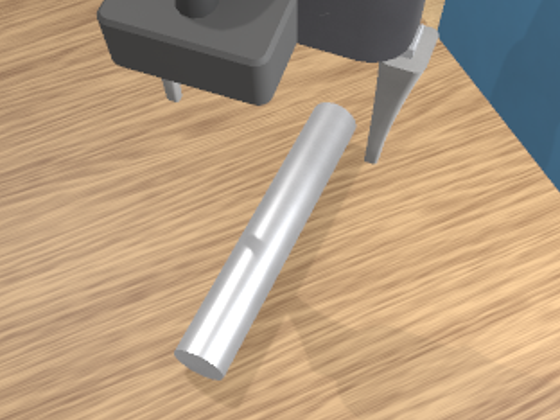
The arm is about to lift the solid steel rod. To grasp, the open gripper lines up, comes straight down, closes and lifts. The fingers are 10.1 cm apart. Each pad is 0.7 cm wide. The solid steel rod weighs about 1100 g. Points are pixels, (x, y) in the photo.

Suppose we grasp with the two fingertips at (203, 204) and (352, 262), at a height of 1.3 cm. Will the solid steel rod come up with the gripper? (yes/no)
yes
